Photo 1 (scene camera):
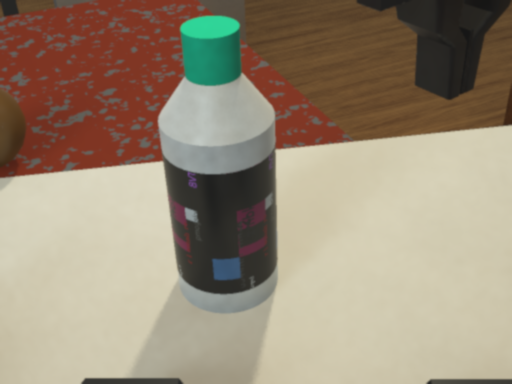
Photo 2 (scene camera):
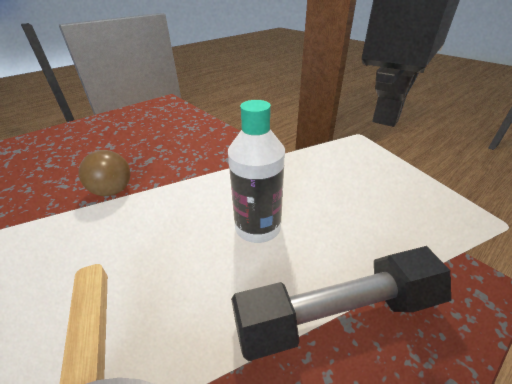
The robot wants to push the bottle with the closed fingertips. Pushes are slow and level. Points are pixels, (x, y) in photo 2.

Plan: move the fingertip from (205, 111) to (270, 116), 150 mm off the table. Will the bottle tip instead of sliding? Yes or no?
Yes
